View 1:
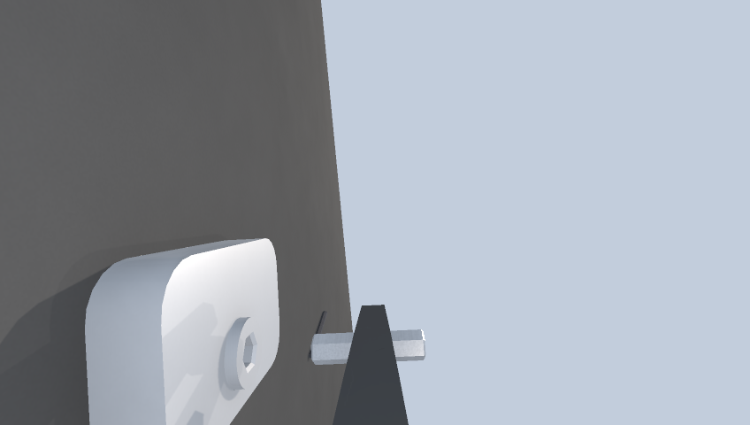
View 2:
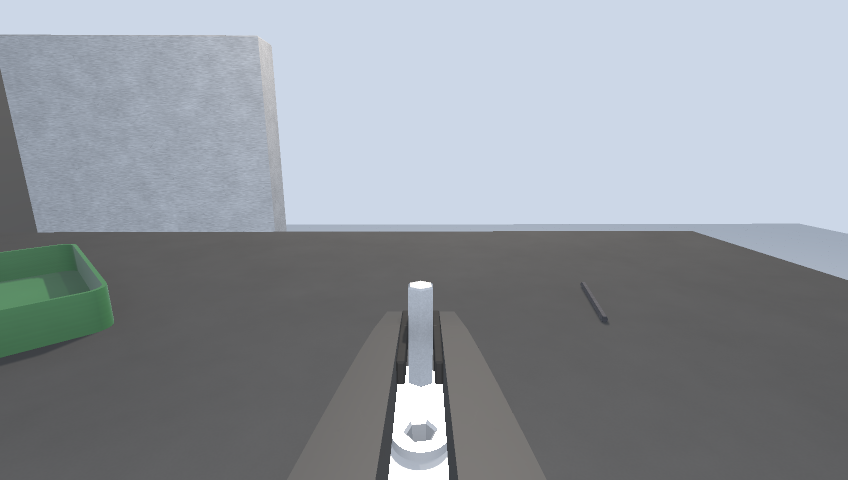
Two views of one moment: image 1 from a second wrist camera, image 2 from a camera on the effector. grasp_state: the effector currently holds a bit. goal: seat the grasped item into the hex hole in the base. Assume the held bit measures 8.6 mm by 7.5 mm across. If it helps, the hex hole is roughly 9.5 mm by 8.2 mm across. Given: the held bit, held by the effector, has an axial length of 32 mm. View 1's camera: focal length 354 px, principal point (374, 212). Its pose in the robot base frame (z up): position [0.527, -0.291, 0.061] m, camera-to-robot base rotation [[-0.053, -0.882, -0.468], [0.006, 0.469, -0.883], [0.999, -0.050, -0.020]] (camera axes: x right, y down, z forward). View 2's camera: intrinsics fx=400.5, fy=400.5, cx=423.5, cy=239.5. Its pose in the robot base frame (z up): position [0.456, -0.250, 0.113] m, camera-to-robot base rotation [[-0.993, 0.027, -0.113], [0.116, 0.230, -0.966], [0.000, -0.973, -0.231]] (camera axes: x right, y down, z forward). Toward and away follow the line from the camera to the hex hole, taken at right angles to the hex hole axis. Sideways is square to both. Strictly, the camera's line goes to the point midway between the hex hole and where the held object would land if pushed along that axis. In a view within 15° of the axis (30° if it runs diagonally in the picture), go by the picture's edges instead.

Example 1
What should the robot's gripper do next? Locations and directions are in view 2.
Twist the bit 21° clockwise, as seen from its rear end. Then guide it straight in.
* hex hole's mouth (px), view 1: (250, 351)
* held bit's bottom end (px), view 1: (313, 349)
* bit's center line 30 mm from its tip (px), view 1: (415, 345)
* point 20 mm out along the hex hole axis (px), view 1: (318, 348)
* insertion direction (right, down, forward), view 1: [-1.00, 0.05, 0.02]
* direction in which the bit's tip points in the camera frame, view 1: [-1.00, 0.05, 0.02]
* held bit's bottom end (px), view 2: (420, 380)
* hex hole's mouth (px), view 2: (420, 430)
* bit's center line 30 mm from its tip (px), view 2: (420, 292)
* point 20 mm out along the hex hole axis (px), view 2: (420, 376)
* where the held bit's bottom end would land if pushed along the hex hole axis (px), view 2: (420, 430)
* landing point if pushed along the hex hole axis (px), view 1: (250, 352)
